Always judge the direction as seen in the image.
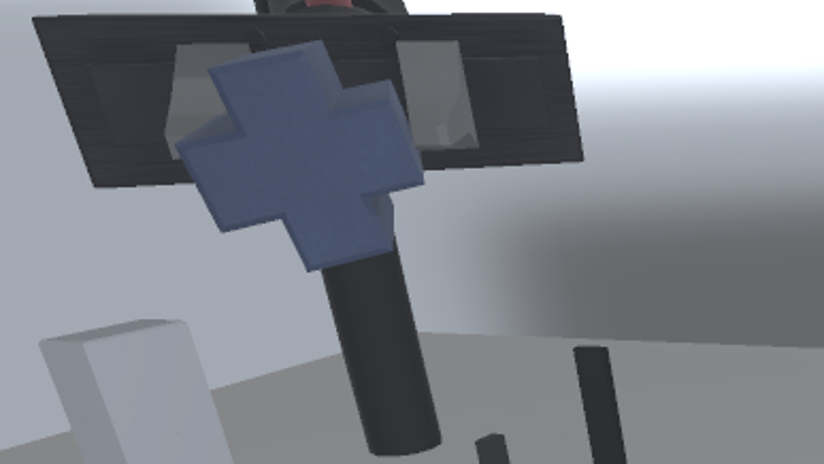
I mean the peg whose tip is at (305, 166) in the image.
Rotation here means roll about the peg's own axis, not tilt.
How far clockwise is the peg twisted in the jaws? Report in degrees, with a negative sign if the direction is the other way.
-10
